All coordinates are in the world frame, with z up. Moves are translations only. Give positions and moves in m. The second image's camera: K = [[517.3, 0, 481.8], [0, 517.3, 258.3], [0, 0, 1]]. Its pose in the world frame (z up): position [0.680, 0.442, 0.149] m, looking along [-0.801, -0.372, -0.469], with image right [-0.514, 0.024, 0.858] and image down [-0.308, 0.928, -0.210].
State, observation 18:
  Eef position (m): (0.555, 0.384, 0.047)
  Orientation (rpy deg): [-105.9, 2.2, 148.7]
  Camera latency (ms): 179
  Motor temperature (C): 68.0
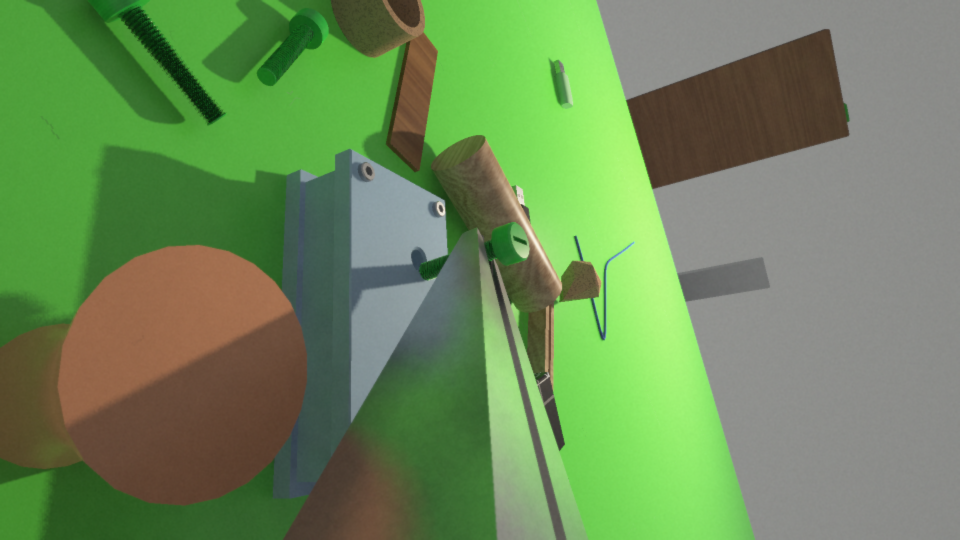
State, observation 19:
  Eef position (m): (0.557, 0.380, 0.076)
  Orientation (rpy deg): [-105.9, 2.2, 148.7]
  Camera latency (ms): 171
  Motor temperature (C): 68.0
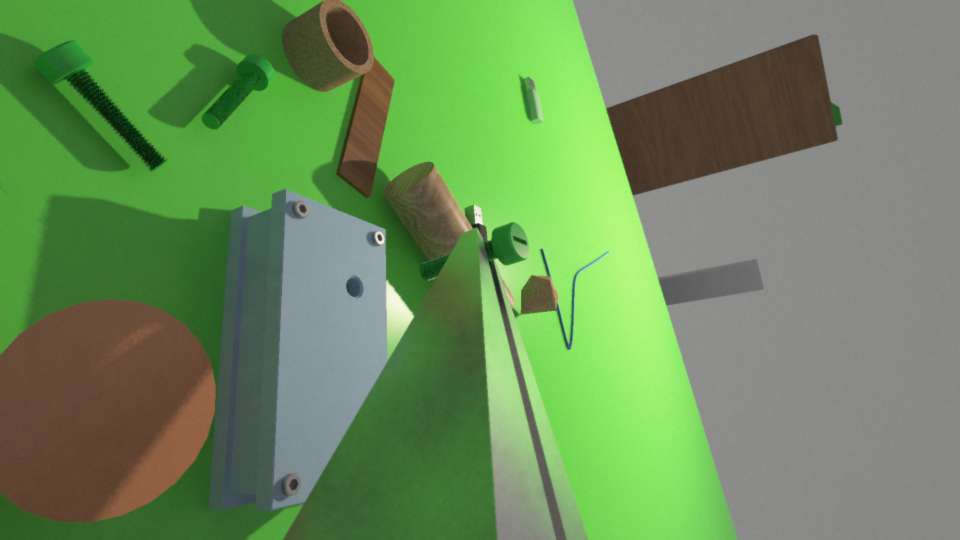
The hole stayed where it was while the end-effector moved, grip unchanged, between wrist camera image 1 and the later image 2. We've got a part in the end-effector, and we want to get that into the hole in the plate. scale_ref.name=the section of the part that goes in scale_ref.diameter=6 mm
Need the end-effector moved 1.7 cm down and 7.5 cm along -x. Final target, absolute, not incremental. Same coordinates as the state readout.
(0.482, 0.380, 0.059)
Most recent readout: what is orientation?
[-105.9, 2.2, 148.7]
